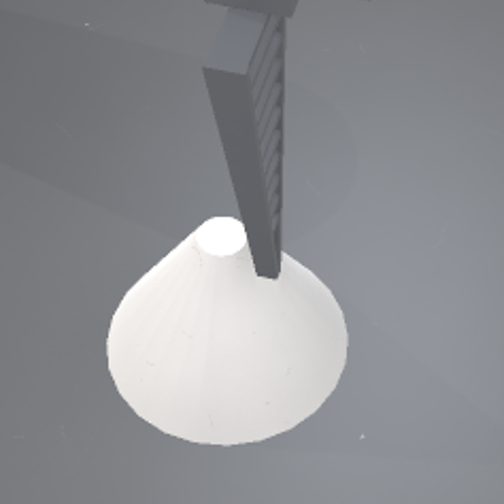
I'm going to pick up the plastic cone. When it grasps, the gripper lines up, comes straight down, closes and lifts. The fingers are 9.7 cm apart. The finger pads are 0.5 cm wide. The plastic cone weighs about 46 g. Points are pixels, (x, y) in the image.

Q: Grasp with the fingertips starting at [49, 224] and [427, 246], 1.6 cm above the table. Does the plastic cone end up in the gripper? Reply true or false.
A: false
